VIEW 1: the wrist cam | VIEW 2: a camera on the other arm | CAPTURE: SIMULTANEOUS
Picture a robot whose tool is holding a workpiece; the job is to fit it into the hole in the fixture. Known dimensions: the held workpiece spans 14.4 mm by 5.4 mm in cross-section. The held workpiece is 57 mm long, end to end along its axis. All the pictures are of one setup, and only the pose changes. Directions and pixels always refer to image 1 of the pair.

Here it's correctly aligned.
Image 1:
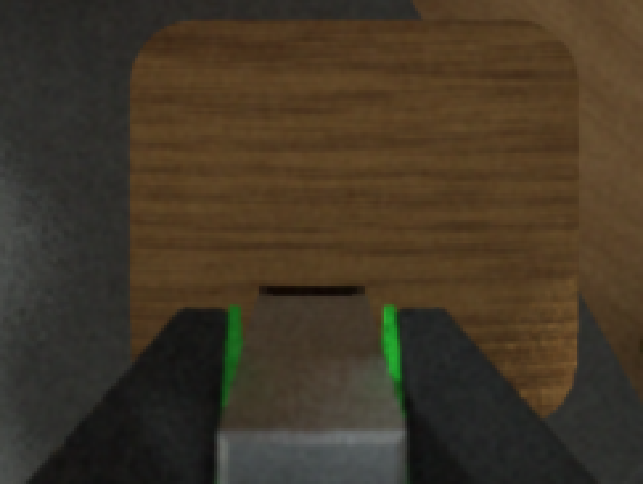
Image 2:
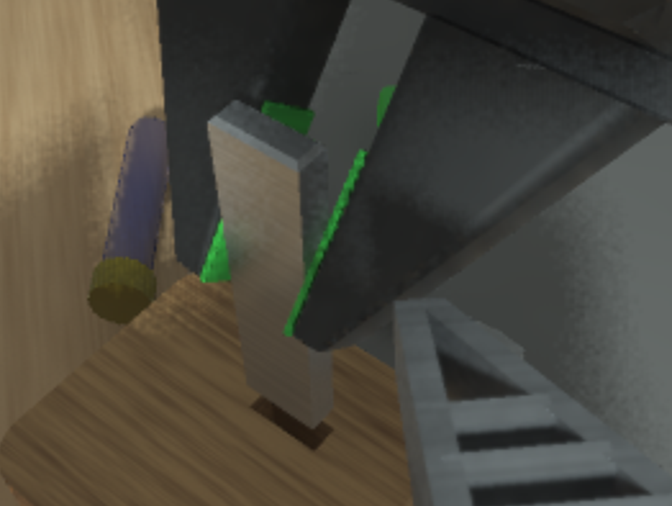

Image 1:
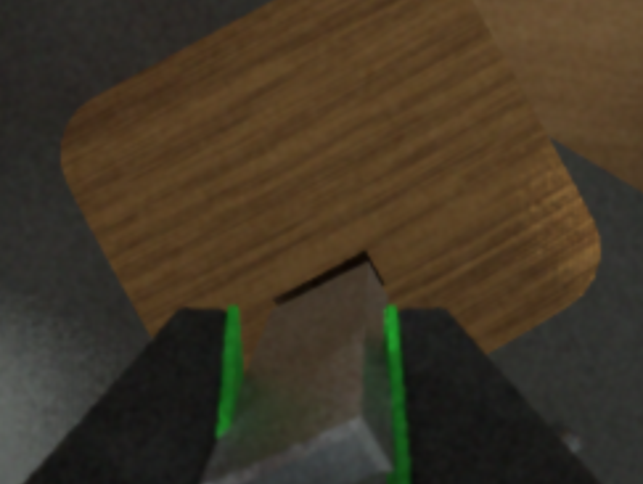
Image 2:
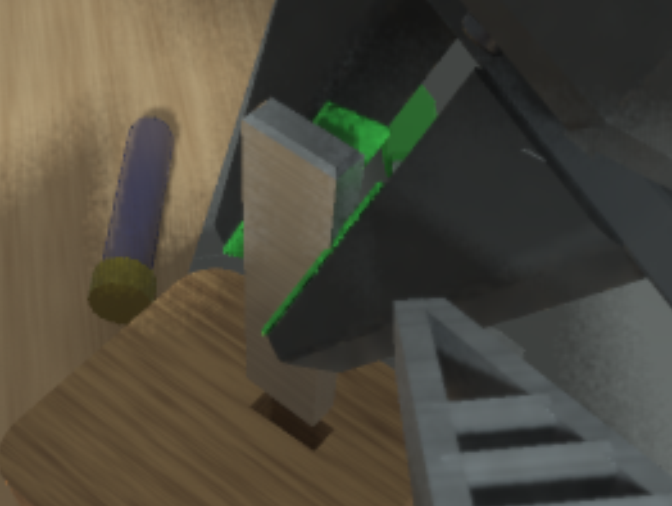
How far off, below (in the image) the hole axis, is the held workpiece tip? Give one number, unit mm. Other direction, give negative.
0.0
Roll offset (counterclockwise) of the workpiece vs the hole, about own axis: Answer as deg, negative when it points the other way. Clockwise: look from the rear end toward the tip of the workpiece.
-0.3
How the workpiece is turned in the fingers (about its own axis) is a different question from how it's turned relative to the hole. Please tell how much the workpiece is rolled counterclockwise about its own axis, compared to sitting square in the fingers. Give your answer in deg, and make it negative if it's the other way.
28.5

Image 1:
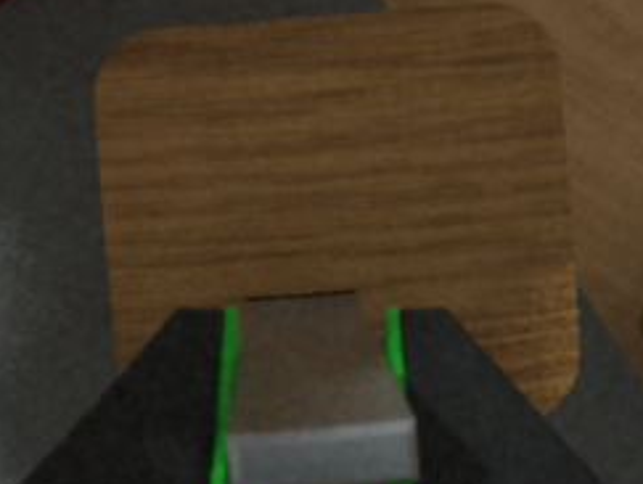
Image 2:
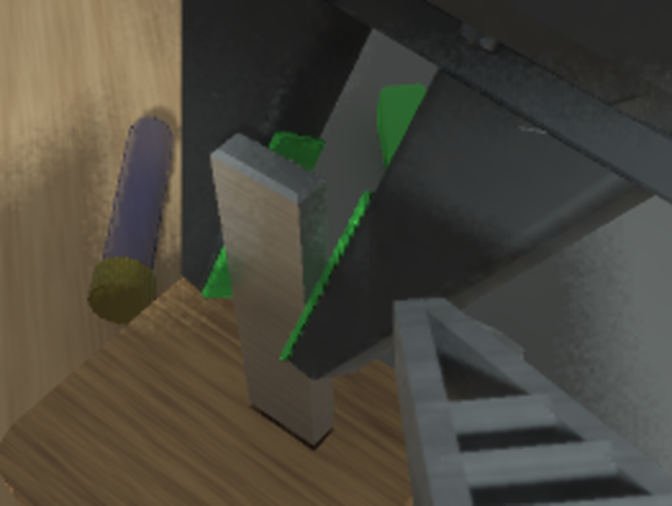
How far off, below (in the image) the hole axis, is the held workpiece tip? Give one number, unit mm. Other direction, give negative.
0.1
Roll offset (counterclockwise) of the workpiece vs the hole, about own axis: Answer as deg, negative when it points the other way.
0.0
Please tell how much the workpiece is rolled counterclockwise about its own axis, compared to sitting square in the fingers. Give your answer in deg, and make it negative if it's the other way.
4.6

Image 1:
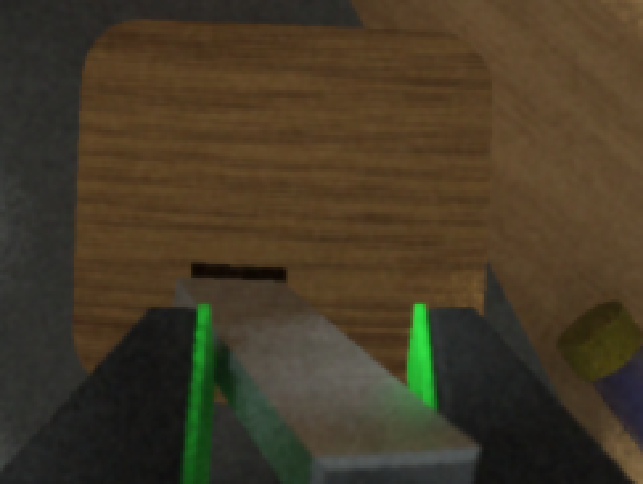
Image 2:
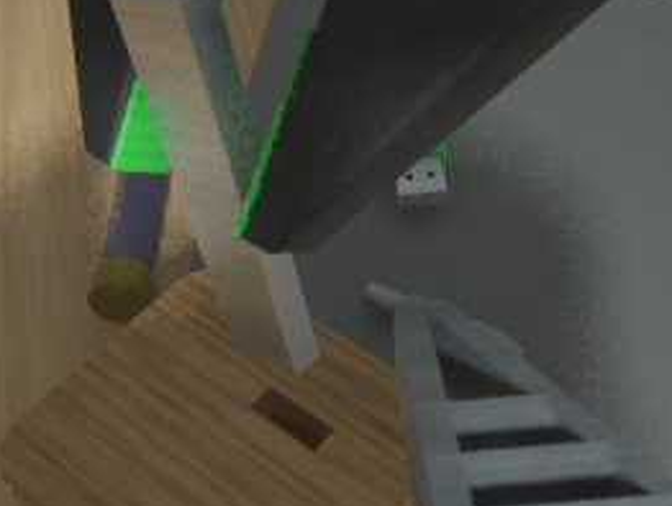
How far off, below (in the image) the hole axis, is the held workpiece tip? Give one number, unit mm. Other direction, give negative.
-1.9
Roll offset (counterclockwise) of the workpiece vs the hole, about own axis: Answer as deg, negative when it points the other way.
-3.7
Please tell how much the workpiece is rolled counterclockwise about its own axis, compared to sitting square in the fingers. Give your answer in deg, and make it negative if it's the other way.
-6.8
